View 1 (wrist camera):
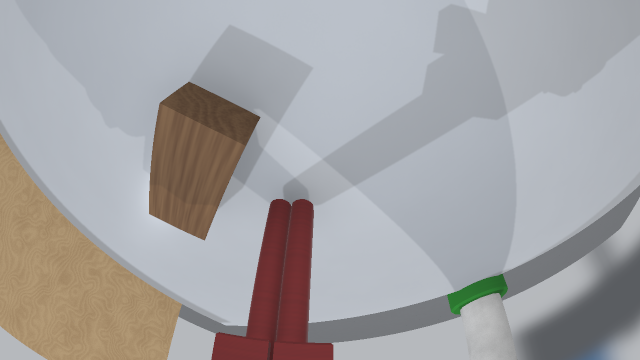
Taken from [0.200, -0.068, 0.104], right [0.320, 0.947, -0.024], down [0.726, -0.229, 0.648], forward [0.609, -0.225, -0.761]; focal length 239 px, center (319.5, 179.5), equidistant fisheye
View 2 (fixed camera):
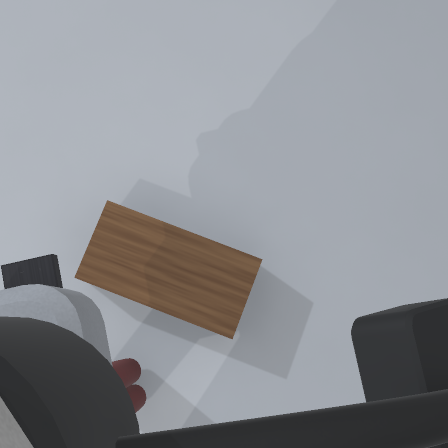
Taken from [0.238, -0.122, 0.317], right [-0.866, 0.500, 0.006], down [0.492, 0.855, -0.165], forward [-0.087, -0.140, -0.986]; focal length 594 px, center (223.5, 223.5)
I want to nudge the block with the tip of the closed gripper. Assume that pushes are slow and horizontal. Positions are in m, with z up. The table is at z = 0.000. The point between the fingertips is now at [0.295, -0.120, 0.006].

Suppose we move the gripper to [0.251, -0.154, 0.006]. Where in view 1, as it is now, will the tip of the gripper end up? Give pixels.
[208, 167]

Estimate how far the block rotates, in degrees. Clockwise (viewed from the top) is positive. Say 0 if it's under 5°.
0

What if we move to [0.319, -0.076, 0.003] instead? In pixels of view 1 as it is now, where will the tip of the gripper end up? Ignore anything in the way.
[370, 214]

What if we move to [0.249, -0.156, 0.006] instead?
[203, 166]

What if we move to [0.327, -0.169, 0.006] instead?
[251, 246]
